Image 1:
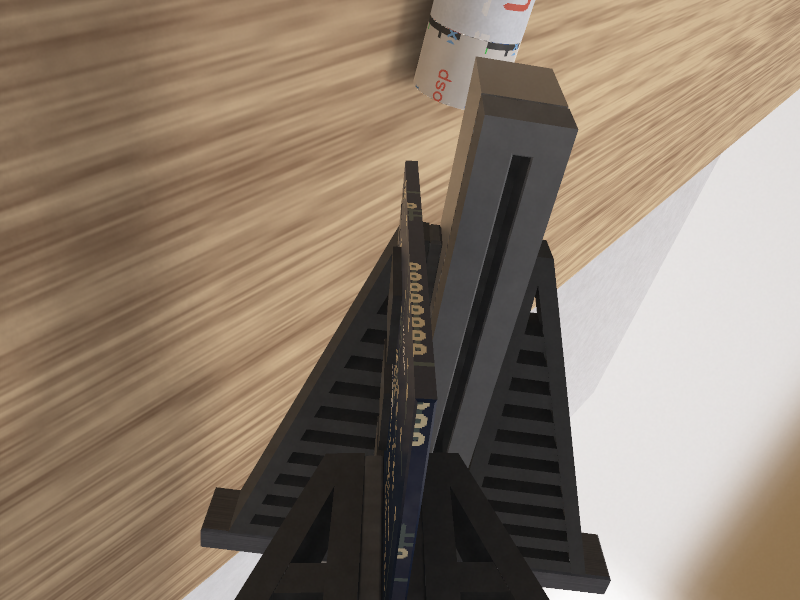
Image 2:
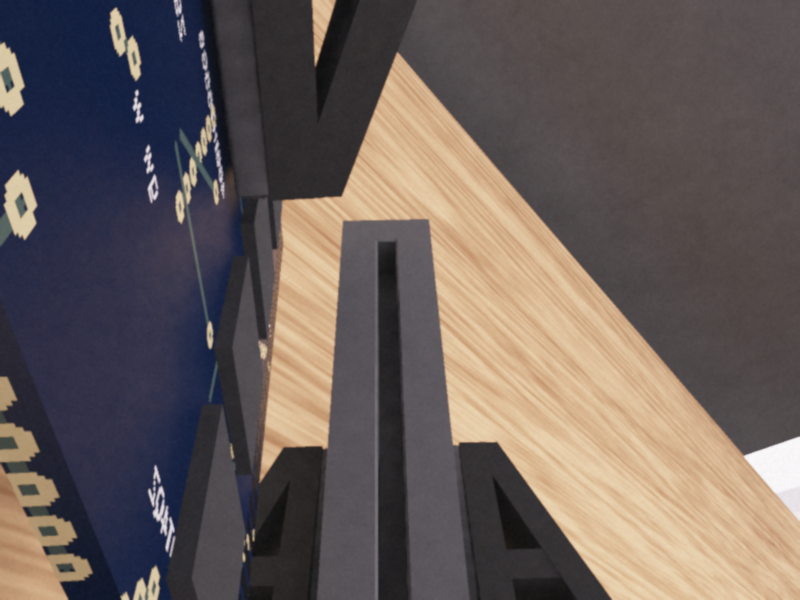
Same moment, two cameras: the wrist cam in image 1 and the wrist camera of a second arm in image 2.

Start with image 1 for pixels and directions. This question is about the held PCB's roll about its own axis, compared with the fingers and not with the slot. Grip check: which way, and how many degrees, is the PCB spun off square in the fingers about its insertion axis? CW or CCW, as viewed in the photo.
CW 5°

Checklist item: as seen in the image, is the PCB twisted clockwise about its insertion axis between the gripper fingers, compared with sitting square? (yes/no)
Yes
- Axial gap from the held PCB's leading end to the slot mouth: 3.4 mm

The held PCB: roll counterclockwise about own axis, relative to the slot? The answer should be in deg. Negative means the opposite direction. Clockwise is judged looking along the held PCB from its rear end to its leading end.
3

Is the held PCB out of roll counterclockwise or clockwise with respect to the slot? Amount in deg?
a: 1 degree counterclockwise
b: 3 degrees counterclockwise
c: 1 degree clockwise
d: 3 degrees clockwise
b
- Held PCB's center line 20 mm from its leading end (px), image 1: [392, 445]
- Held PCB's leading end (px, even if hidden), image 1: [392, 351]
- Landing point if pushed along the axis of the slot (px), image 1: [393, 336]
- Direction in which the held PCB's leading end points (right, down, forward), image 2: [-0.03, 0.80, 0.59]
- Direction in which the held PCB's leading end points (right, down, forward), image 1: [-0.01, -0.55, 0.84]

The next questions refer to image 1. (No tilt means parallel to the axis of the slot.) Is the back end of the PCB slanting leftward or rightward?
It slants rightward.

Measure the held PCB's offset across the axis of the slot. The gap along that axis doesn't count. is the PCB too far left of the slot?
yes
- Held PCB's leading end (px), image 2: [256, 424]
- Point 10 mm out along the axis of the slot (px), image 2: [388, 358]

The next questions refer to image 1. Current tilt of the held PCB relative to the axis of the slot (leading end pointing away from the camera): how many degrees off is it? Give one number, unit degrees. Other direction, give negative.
4

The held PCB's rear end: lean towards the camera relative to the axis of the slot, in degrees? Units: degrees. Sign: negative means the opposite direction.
4
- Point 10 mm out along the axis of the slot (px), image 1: [474, 383]
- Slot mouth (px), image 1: [471, 339]
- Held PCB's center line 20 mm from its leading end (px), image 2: [230, 237]
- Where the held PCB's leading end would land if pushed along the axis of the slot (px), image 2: [262, 447]
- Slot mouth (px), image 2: [390, 429]

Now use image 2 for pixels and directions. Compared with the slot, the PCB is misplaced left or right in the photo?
Left
